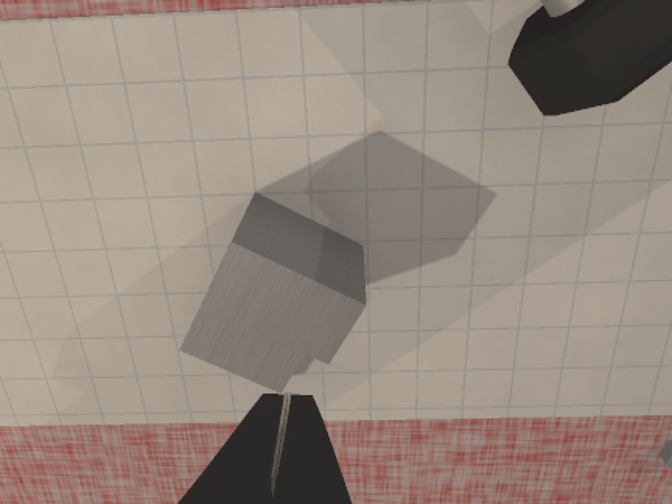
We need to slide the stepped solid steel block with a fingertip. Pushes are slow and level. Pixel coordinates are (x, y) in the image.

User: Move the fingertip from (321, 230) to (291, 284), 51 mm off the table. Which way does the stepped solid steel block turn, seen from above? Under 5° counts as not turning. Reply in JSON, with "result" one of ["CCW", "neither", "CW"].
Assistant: {"result": "neither"}

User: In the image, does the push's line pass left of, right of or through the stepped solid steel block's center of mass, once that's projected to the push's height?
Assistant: Through it

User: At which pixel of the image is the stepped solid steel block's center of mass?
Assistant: (278, 289)

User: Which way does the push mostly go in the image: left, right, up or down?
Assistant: down
